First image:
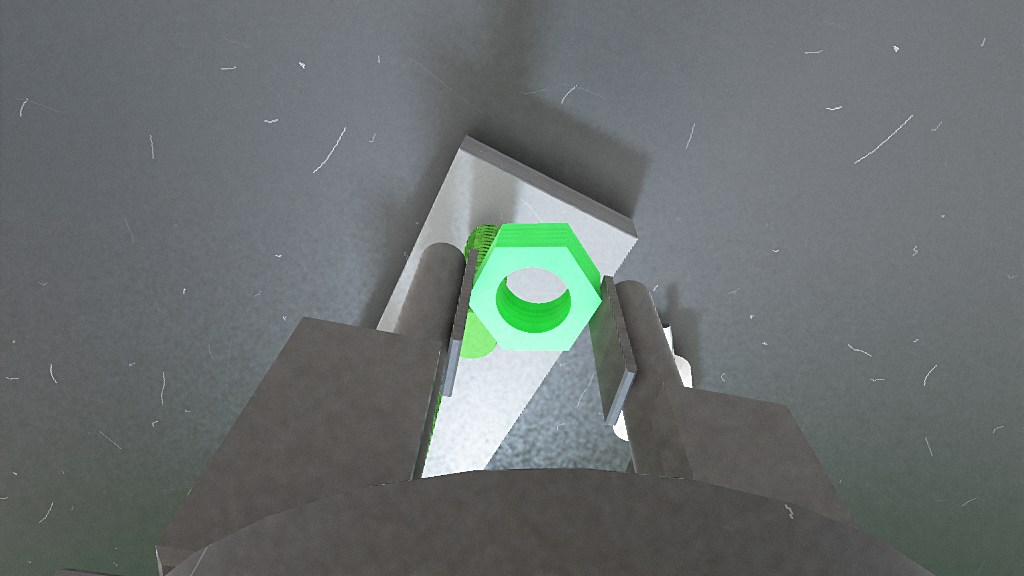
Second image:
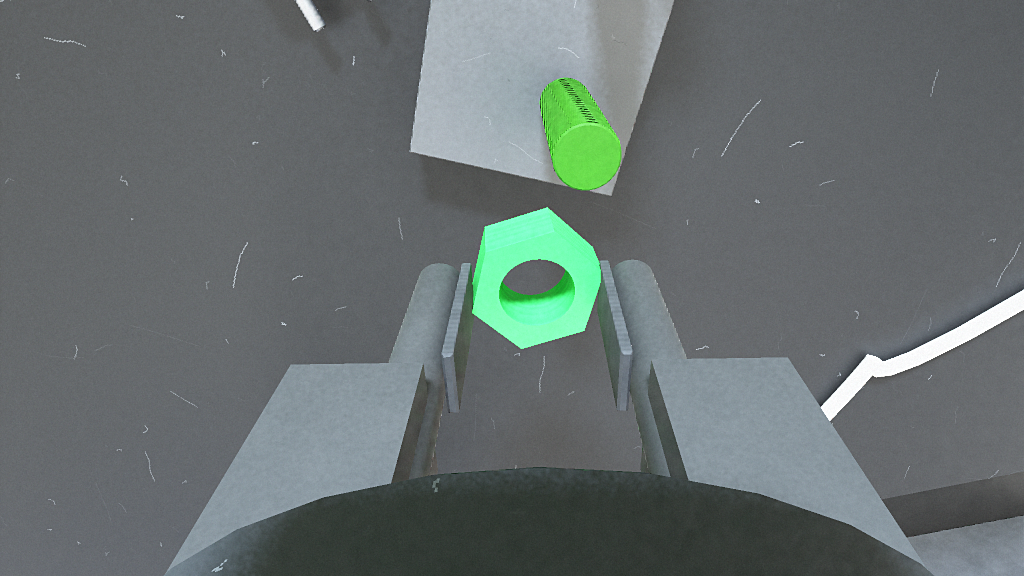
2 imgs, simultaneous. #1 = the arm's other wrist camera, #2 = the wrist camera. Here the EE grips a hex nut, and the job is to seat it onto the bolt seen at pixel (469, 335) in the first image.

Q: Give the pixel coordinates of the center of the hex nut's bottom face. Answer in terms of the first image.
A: [537, 273]

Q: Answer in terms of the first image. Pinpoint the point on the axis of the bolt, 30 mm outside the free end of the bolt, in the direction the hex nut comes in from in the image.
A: [451, 413]

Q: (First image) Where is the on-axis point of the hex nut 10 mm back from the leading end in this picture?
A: [534, 293]

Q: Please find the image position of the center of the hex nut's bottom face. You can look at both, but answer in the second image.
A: [531, 264]

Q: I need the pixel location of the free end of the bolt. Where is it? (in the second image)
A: [587, 158]

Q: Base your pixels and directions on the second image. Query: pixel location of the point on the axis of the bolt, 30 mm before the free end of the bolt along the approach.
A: [607, 208]

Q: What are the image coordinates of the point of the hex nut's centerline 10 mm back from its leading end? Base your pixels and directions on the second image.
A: [535, 285]

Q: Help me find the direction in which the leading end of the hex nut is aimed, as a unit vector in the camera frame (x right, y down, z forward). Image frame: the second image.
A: [-0.07, -0.49, 0.87]

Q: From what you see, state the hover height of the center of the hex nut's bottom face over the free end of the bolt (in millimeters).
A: 3.7

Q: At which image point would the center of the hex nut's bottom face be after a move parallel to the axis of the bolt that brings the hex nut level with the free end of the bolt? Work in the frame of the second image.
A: [531, 257]

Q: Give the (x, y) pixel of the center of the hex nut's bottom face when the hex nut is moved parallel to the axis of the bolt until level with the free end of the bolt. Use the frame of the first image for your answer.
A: [537, 266]

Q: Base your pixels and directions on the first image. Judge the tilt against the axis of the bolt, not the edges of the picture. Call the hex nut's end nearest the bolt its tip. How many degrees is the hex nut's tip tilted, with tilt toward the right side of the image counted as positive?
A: 3°

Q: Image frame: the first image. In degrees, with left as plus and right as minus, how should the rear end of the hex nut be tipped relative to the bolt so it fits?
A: -3°

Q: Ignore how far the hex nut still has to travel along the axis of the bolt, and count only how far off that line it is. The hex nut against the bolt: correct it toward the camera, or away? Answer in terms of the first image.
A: away
